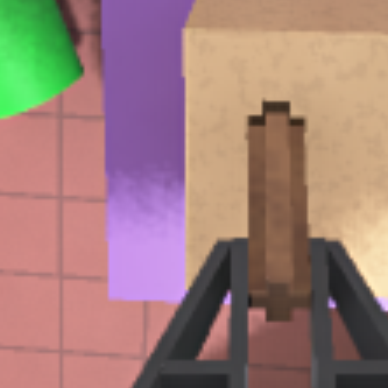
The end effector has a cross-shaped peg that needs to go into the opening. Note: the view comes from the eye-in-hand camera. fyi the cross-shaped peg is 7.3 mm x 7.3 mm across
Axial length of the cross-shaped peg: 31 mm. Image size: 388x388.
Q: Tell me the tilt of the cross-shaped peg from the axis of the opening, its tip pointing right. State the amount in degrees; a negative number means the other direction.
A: -6
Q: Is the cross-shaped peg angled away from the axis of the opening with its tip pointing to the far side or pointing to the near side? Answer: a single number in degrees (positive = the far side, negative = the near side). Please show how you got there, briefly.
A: If it were straight, the cross-shaped peg would be seen about 21° from end-on
It's seen about 40° from end-on
Its back end leans 40 - 21 = 19° to the far side, so its tip points to the near side
=> -19
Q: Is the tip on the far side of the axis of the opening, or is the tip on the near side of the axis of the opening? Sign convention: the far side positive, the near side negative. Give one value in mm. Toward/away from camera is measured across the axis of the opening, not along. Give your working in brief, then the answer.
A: Tip at (276, 132), opening at (275, 128)
Gap along the axis ≈ 1.2 mm
Pushed straight in, it lands at (276, 129)
Its miss has a component of 0.1 px to the far side
Scale that way ≈ 6.98 px/mm
Offset = 0.1 / 6.98 = 0.0 mm
=> 0.0
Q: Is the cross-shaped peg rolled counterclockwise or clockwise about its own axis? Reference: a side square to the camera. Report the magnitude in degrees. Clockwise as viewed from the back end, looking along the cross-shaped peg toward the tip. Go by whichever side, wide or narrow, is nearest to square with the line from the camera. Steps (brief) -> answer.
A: Across its tip, its midline runs from (252, 132) to (300, 132)
Square to the camera, that would run from (252, 132) to (300, 131)
So it's rolled about 1° clockwise
=> clockwise, 1°
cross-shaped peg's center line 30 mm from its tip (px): (279, 297)
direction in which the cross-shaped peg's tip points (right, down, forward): [0.00, -0.61, 0.79]
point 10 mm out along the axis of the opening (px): (271, 156)
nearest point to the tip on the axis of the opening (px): (274, 132)
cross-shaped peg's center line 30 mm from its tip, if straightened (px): (262, 227)
